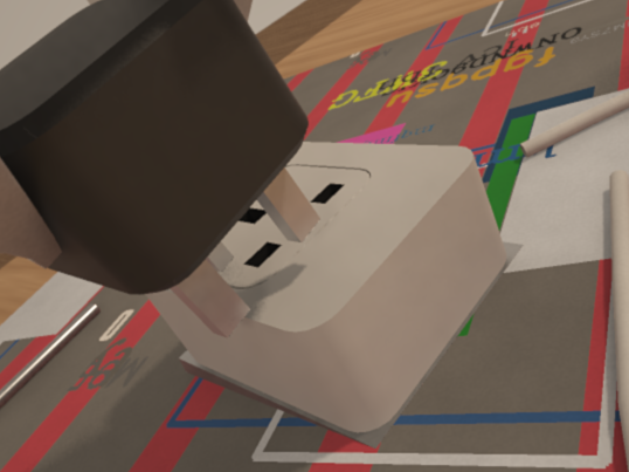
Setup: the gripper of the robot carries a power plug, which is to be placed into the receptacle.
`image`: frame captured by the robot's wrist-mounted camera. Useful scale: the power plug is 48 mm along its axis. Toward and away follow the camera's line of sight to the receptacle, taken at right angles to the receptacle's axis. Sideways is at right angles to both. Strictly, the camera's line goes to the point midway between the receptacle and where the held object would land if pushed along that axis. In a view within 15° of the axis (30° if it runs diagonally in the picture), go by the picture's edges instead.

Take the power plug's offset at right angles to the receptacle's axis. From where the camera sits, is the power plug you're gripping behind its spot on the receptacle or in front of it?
In front
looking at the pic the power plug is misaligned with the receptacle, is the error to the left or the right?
to the left
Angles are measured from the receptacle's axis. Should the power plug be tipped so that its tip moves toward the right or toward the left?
Its tip should move toward the left.
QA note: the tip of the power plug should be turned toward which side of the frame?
Left
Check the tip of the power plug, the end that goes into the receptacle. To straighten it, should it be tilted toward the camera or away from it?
Toward the camera
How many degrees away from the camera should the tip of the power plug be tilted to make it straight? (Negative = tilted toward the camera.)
-3°
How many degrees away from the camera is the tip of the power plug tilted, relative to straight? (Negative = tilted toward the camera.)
3°
